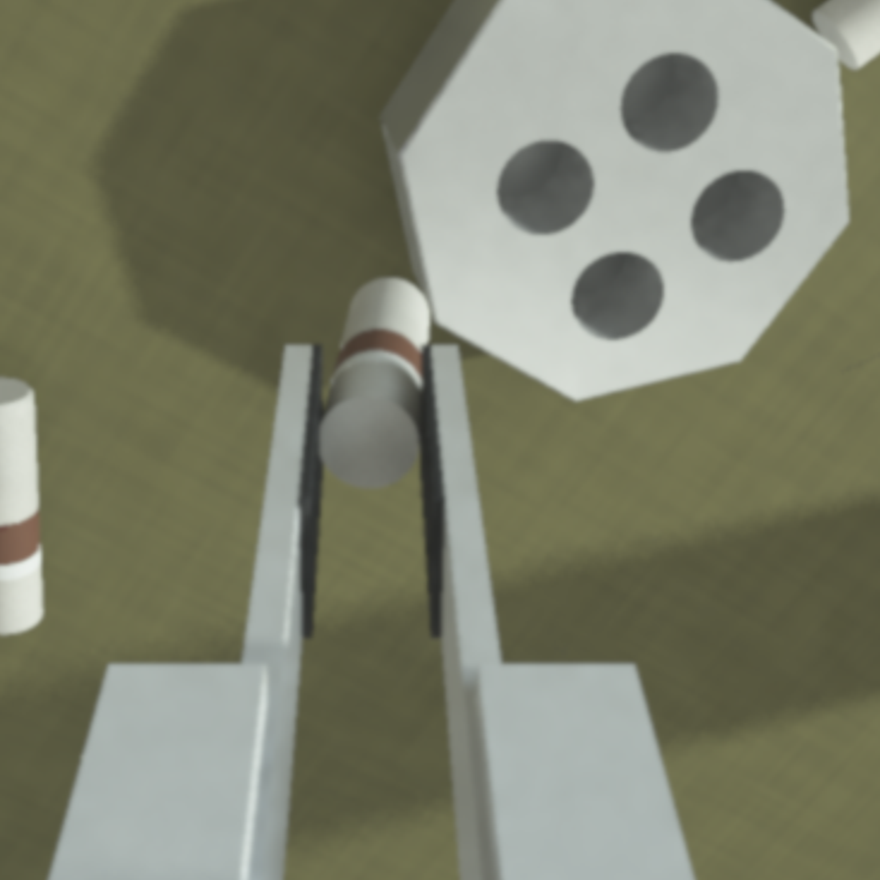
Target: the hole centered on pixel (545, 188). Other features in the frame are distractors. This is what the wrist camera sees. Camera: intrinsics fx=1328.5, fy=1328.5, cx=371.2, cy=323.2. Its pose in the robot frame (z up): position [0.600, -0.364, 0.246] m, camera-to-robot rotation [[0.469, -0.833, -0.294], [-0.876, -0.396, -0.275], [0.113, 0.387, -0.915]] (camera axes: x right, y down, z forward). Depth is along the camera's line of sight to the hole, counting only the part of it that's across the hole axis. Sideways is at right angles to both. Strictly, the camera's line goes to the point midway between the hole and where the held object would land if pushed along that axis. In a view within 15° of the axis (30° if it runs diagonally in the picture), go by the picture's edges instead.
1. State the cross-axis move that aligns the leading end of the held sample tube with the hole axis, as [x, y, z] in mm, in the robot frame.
[29.3, -17.1, 0.0]

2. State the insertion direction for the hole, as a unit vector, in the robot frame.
[0.00, 0.00, -1.00]

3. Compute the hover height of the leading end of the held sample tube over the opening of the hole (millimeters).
11.6

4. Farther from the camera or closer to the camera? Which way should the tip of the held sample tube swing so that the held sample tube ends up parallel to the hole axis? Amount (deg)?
8° closer

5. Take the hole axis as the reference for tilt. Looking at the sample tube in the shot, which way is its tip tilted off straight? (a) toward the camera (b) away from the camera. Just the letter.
b

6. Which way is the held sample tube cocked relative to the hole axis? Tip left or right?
right

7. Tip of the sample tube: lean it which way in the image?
Left

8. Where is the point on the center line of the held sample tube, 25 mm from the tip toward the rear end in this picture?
(380, 368)

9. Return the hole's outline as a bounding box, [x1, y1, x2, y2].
[497, 139, 593, 235]

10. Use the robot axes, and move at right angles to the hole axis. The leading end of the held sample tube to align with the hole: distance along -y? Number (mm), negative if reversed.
17.1

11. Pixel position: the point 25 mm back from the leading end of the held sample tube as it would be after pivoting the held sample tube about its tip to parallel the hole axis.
(410, 376)

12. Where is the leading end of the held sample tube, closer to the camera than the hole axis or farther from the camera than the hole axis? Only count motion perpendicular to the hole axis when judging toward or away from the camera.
farther

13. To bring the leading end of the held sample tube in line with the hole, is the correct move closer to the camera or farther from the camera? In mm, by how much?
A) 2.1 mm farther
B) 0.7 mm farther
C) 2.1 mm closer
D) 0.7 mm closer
C

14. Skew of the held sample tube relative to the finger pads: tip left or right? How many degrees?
4° right

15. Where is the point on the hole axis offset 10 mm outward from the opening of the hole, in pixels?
(559, 205)

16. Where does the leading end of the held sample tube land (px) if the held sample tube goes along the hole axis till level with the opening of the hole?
(381, 289)

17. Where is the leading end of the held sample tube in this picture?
(389, 313)

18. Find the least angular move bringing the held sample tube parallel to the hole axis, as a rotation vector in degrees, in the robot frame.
[11, 2, 0]
